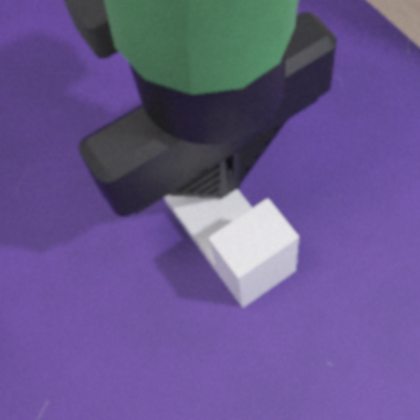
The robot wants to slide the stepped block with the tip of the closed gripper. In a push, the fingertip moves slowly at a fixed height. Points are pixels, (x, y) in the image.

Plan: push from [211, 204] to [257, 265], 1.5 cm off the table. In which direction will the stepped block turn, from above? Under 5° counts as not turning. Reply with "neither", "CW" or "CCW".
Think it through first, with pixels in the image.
In the image, it goes mostly down.
The center of mass is at [242, 242].
The push's line passes through the center of mass.
Pushing down, through the center of mass, slides it with almost no turn.
Answer: neither
